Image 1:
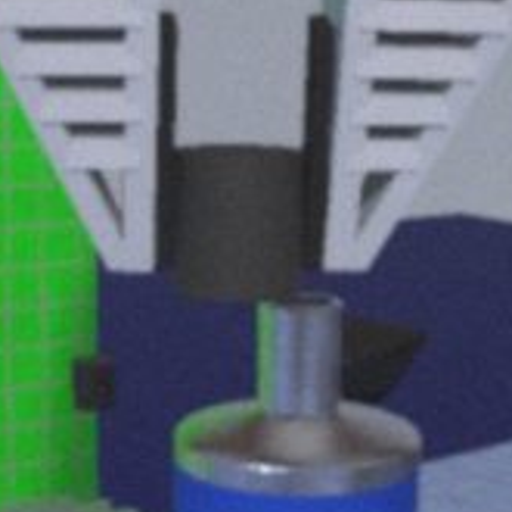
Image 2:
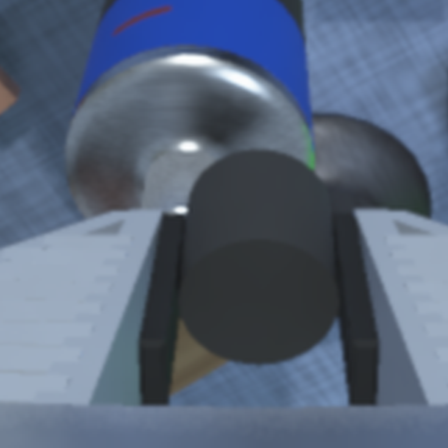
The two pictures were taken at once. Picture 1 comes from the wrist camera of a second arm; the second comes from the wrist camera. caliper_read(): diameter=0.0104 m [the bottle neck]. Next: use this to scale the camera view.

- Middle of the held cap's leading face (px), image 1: [237, 291]
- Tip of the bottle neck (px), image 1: [300, 300]
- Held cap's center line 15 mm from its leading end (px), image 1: [239, 165]
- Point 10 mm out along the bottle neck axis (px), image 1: [302, 221]
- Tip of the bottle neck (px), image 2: [181, 248]
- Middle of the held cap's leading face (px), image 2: [258, 209]
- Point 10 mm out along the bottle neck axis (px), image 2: [176, 302]
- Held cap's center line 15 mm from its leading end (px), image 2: [258, 293]
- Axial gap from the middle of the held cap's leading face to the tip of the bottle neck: 0.3 cm
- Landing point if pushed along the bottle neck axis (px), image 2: [258, 196]
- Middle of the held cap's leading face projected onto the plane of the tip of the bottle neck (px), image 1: [236, 312]
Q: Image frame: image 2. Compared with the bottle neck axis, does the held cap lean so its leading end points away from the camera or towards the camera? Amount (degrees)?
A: 0 deg
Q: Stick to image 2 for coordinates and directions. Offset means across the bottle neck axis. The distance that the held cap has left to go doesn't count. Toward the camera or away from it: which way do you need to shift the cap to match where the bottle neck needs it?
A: Away
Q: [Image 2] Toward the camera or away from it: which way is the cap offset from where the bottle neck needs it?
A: Toward
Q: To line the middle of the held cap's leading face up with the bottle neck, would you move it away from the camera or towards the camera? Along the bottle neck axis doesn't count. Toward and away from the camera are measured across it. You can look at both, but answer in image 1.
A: Away
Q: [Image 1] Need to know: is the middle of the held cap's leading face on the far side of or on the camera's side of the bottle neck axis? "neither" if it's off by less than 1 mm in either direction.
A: Camera's side
